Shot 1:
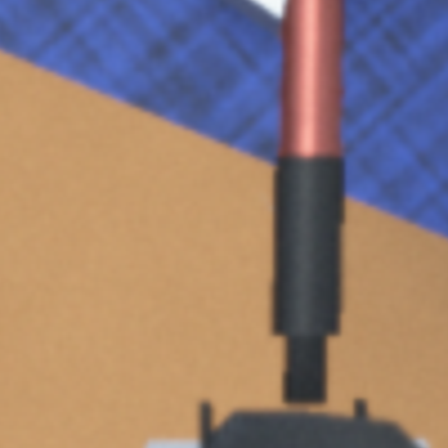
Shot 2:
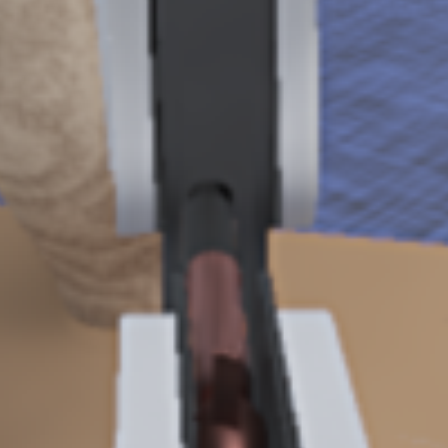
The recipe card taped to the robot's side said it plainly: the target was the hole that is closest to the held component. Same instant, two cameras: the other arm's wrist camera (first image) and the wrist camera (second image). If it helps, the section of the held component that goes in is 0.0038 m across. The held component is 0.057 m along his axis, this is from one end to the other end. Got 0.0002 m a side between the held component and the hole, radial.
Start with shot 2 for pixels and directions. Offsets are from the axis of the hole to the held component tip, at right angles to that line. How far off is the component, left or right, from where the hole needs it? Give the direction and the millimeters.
1.2 mm left

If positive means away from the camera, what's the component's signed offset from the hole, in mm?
-1.0 mm

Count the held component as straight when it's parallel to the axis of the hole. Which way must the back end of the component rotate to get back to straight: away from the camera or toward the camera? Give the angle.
Away from the camera, 2°

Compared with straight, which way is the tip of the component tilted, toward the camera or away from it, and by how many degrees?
Away from the camera, 2°

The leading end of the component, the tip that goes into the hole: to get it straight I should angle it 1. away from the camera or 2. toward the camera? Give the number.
2
